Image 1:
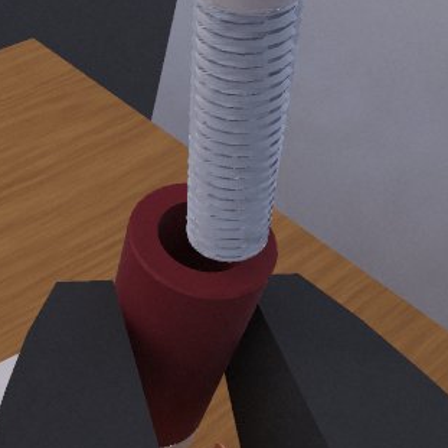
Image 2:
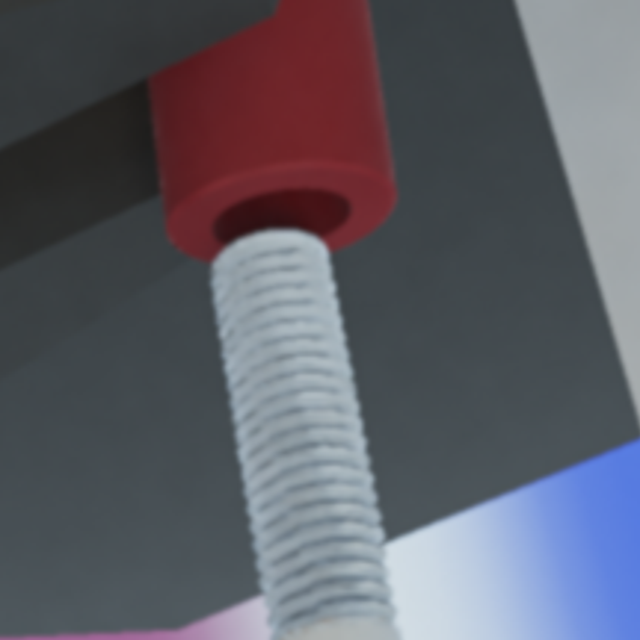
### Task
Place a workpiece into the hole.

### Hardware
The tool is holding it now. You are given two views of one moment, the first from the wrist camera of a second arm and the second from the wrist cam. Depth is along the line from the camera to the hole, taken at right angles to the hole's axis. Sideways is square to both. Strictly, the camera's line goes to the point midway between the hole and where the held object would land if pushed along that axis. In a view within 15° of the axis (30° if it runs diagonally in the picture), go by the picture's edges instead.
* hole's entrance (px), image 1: (203, 235)
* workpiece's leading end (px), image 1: (226, 233)
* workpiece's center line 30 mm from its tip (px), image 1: (245, 21)
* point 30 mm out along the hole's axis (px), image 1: (271, 39)
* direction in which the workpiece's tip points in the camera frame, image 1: [0.13, 0.69, 0.71]
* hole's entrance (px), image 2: (281, 220)
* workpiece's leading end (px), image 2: (268, 262)
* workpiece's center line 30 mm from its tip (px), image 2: (327, 594)
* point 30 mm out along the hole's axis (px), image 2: (329, 575)
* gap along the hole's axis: 2.5 mm
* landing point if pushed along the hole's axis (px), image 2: (264, 234)
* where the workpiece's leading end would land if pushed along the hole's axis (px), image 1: (222, 245)
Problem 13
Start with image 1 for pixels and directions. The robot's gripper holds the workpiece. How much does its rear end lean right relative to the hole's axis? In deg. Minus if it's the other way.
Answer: -10
